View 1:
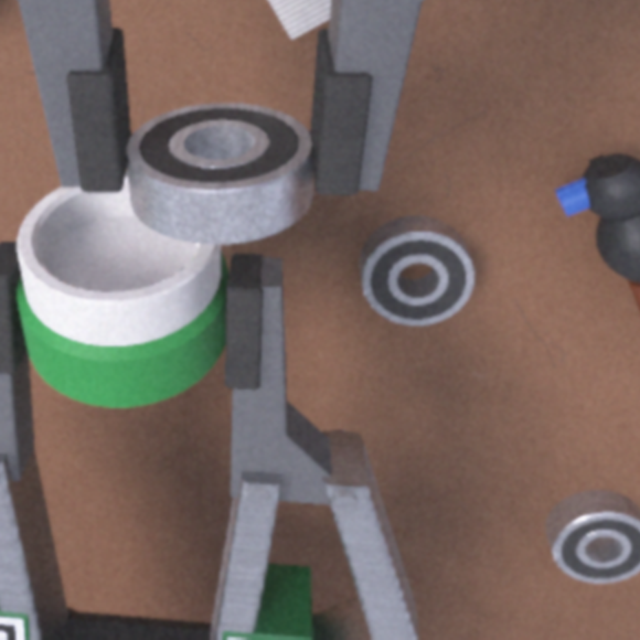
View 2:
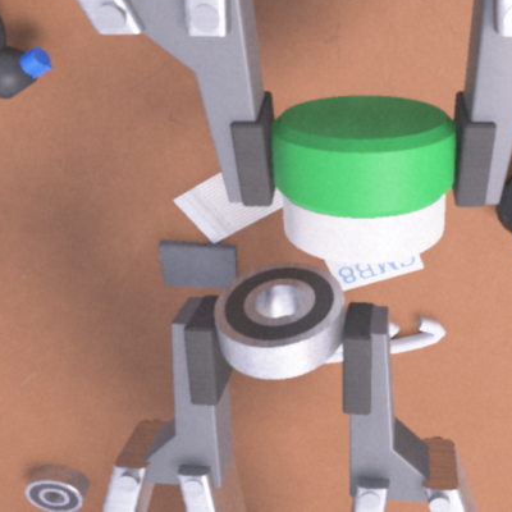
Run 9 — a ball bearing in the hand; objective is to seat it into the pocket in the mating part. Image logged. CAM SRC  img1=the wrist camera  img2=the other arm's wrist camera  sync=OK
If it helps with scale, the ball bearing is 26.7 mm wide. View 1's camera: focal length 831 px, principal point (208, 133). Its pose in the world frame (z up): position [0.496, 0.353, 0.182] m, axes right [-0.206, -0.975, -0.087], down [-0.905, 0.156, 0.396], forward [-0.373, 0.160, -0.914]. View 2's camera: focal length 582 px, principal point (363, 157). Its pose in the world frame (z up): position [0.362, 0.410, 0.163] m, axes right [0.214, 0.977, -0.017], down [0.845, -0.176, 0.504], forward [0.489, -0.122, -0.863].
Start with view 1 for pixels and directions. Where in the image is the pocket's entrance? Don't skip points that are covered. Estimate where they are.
(119, 229)
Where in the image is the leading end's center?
(221, 191)
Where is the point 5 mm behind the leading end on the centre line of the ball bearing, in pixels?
(219, 162)
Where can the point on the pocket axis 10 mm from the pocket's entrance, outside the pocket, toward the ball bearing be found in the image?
(114, 181)
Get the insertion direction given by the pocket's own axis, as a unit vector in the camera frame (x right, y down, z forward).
[0.02, 0.83, 0.56]
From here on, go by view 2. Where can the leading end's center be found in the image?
(279, 300)
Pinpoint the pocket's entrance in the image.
(363, 224)
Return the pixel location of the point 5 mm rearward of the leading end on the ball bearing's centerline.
(282, 319)
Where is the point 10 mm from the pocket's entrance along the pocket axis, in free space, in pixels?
(364, 266)
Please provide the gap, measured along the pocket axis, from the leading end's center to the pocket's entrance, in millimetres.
14.3
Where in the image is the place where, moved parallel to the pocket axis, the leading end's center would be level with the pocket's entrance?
(276, 239)
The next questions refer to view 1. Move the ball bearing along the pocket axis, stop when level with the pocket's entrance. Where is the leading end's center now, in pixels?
(221, 263)
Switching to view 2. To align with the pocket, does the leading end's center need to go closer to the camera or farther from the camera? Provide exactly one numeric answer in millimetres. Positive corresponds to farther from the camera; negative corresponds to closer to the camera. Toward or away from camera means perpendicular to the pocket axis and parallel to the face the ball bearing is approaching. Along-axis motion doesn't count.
5.2
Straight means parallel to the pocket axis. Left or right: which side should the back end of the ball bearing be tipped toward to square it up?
Left
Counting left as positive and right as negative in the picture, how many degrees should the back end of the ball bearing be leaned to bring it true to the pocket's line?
3°
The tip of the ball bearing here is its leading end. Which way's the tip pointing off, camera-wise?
Toward the camera.
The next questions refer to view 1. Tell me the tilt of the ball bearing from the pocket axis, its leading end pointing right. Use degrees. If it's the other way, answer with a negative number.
1
